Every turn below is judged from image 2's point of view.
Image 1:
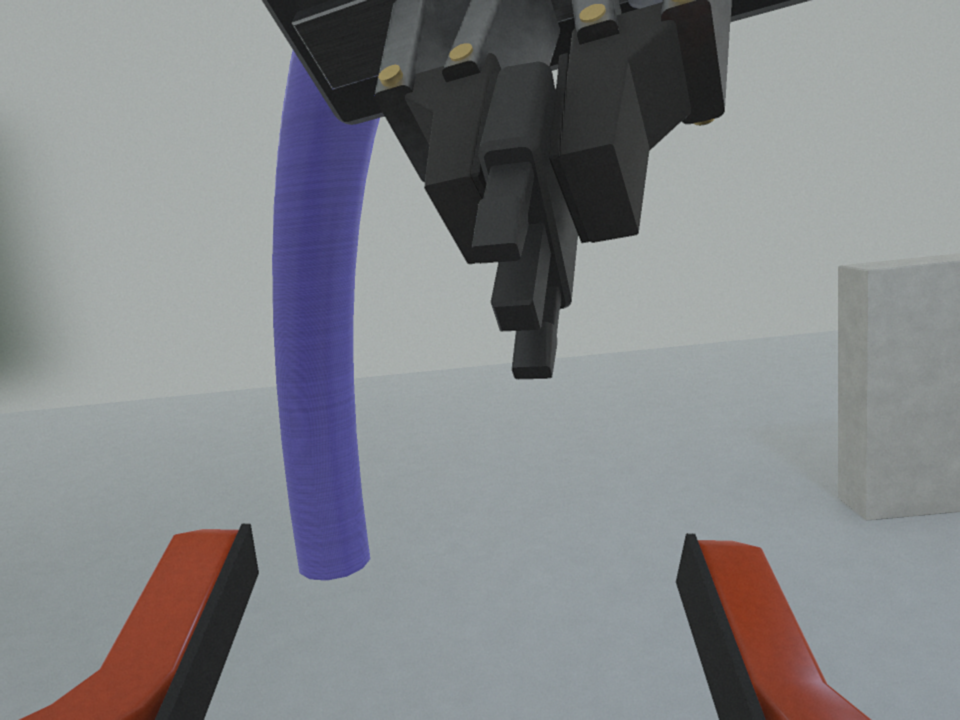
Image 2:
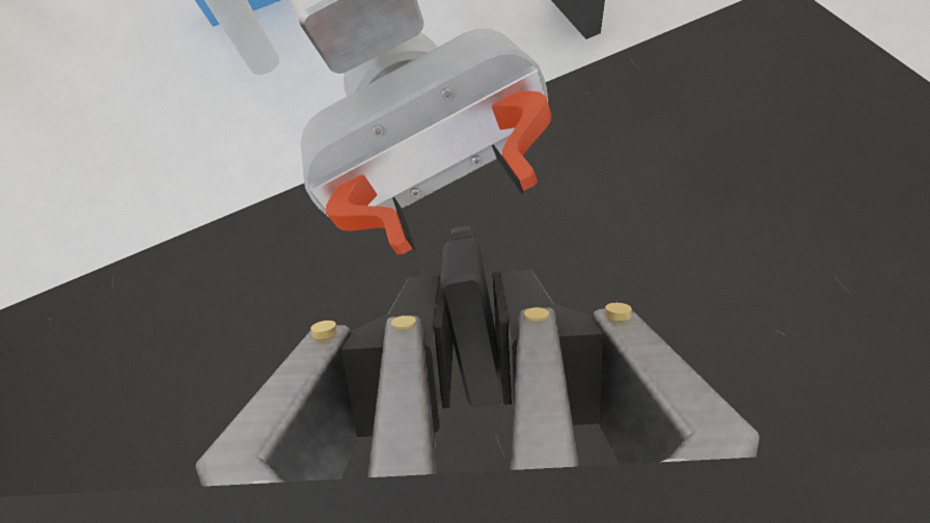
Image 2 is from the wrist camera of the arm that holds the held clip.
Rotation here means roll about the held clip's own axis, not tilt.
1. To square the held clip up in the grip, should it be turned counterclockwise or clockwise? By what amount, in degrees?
Clockwise, 7 deg
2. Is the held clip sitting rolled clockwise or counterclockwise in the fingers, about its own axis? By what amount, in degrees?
Counterclockwise, 7 deg
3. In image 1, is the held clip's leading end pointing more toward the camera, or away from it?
Toward
